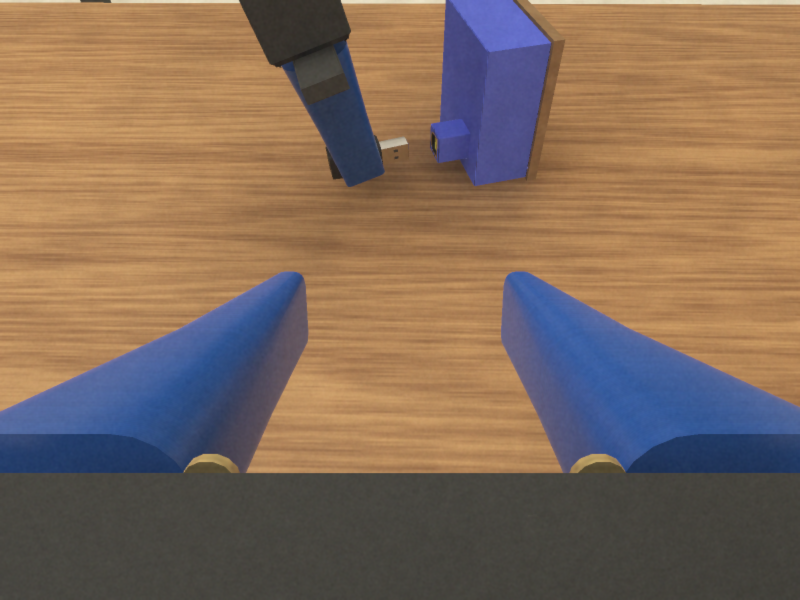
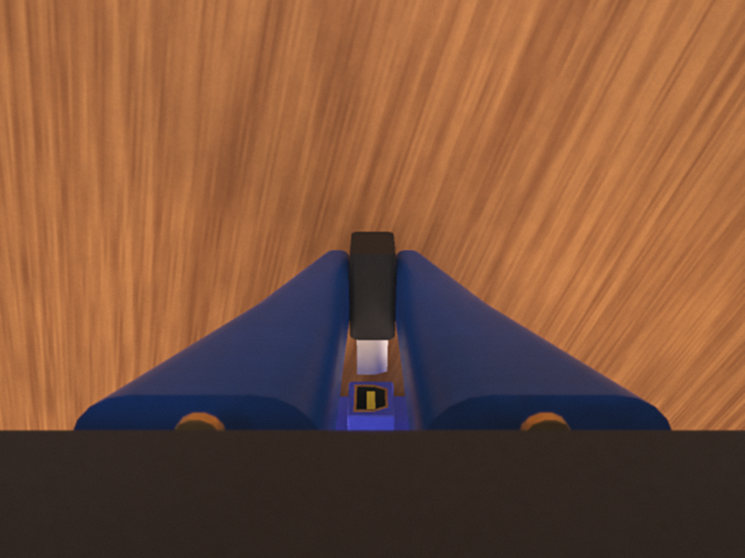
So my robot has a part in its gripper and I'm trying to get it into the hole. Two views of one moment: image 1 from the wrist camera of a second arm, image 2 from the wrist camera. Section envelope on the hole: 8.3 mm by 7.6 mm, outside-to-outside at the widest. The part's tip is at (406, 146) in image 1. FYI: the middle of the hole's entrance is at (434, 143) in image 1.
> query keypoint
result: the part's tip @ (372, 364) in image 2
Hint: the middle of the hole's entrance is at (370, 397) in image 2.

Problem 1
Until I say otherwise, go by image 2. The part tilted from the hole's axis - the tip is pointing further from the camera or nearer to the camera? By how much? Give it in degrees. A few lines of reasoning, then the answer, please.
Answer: If it were straight, the part would be seen about 47° from end-on
It's seen about 51° from end-on
Its back end leans 51 - 47 = 4° further from the camera, so its tip points nearer to the camera
=> Nearer, 4°
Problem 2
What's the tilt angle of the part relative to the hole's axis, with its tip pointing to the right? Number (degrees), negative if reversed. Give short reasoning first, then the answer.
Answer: Tip at (372, 364)
30 mm back along its center line: (372, 259)
If it were straight, that would be at (372, 262)
The difference has a component of 0.4 px to the right
At about 4.52 px/mm, that's 0.4 / 4.52 = 0.1 mm
Its back end leans asin(0.1 / 30) = 0° that way
=> 0
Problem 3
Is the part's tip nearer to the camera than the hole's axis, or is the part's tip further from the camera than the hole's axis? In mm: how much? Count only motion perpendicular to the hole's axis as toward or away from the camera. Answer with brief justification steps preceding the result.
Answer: Image 2: tip at (372, 364), hole at (370, 397)
Image 1: tip at (406, 146), hole at (434, 143)
Let g be the gap along the axis, d the offset away from image 2's camera, and s the offset to the right in image 2
s ≈ 0.4 mm
In image 2 it looks 8.1 mm out along the axis: 0.69 g + 0.72 d = 8.1
In image 1 it looks 11.9 mm out along the axis: 0.97 g + 0.15 d + 0.21 s = 11.9
Solving: g = 12.3 mm, d = -0.5 mm
=> Nearer, 0.5 mm
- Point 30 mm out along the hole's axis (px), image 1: (367, 154)
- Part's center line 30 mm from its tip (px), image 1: (338, 161)
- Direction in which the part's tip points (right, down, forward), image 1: [0.96, -0.24, 0.12]
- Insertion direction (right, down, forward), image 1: [0.96, -0.21, 0.16]
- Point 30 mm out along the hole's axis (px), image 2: (370, 306)
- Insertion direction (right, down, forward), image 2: [0.00, 0.84, 0.54]
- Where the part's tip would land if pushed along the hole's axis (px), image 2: (372, 399)
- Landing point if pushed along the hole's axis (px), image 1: (434, 142)
